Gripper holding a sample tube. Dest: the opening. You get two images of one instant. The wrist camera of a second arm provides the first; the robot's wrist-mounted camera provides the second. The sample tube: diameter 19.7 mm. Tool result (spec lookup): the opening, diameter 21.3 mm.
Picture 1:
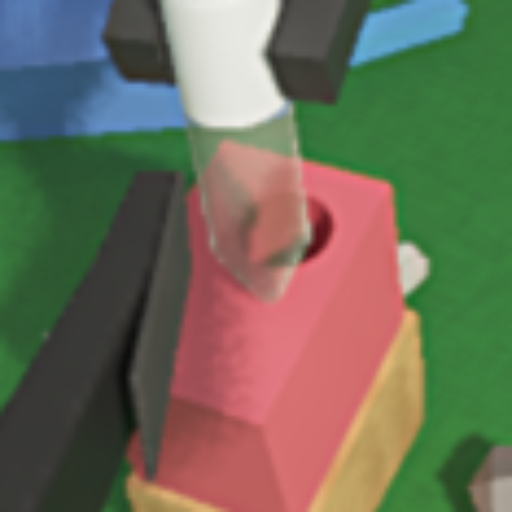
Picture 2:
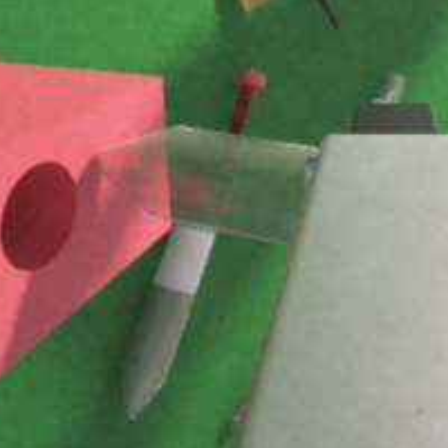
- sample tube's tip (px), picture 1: [270, 295]
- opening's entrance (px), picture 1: [285, 229]
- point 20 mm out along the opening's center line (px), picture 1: [272, 168]
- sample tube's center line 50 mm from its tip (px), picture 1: [239, 114]
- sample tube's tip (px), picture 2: [101, 159]
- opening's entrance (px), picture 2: [41, 215]
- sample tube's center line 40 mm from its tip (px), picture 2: [267, 189]
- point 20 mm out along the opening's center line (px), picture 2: [134, 228]
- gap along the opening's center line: 1 mm
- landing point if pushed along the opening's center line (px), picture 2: [96, 159]
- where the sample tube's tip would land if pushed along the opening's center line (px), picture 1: [270, 299]

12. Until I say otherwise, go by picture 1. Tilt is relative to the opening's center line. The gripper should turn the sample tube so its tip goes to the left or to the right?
So the tip goes to the right.

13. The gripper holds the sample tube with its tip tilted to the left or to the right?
The tip is tilted to the left.

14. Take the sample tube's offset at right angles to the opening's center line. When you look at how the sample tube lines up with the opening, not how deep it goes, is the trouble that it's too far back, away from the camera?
No

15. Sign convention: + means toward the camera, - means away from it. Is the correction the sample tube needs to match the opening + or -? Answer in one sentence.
The correction is -.

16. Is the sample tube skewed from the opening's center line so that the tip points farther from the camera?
no
